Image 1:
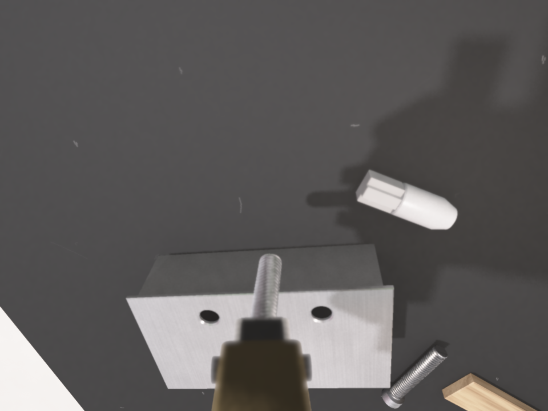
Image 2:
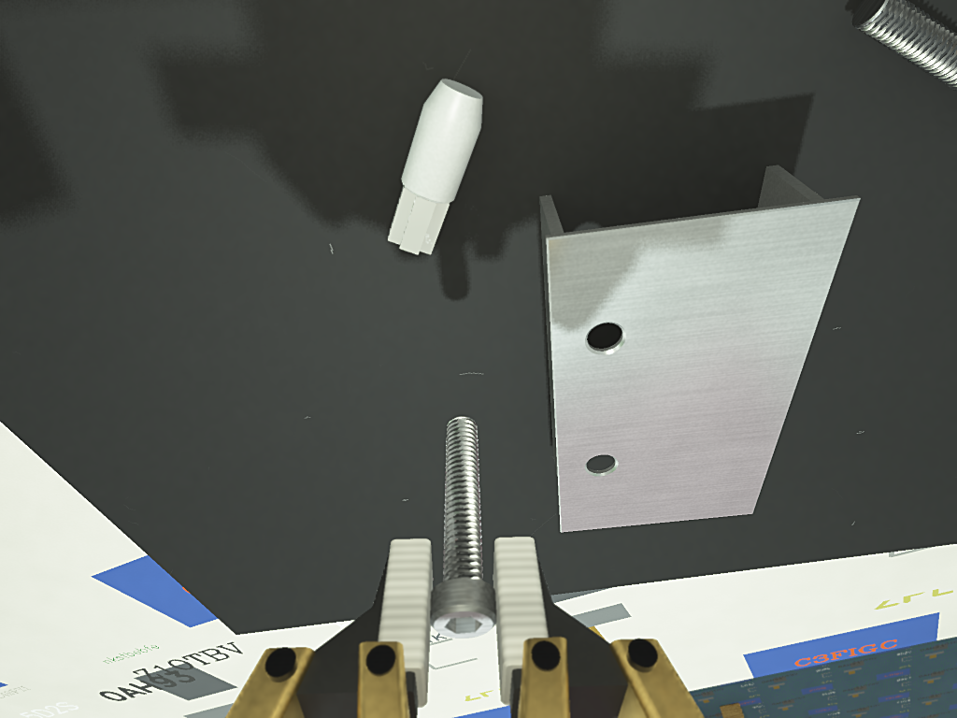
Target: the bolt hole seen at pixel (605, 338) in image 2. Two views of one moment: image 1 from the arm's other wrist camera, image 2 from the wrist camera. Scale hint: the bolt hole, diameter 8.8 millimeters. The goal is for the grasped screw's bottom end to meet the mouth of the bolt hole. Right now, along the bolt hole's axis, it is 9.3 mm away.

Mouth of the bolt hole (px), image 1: [321, 314]
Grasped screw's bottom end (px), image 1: [270, 261]
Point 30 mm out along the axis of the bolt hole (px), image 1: [323, 380]
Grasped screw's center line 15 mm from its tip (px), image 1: [266, 292]
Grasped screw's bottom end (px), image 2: [461, 426]
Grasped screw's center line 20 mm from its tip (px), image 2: [462, 490]
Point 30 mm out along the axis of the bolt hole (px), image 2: [637, 428]
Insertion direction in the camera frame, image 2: [-0.03, -0.63, 0.78]
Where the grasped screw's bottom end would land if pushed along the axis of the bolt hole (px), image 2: [461, 400]
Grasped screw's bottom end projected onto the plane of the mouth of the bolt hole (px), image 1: [272, 244]

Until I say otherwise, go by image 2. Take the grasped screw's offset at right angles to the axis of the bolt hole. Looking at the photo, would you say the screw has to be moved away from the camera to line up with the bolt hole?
No

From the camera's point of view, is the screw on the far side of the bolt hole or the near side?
The far side

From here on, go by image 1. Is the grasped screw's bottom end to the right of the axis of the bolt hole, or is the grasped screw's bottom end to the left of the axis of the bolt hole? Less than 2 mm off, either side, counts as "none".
Left

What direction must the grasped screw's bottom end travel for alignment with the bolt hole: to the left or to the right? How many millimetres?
20.2 mm right
